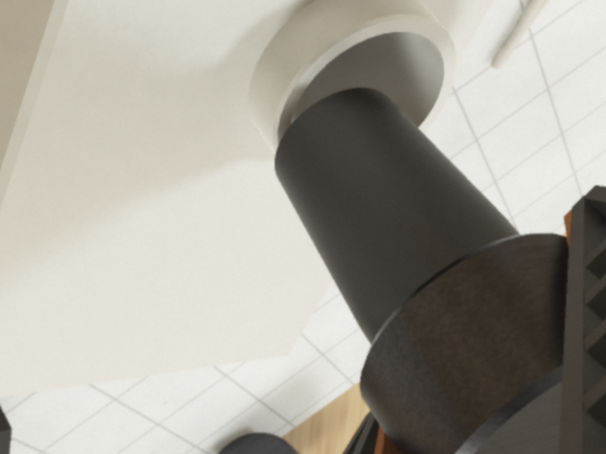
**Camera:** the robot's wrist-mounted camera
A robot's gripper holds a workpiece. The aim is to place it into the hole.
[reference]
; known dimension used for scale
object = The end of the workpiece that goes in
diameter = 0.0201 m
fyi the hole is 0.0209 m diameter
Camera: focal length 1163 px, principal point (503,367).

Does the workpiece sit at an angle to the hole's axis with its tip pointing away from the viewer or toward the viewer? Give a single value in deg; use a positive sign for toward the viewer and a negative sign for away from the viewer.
0
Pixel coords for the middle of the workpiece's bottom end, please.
(336,142)
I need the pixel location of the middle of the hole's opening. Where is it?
(369,104)
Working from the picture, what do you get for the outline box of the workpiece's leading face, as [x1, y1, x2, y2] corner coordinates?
[274, 87, 395, 193]
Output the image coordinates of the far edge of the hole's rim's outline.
(398,146)
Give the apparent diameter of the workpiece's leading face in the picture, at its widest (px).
138
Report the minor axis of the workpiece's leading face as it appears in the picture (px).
84
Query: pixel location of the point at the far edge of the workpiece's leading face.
(361,173)
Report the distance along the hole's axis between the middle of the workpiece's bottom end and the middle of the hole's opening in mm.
2.2 mm
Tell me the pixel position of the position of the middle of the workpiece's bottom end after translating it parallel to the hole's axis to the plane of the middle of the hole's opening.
(326,129)
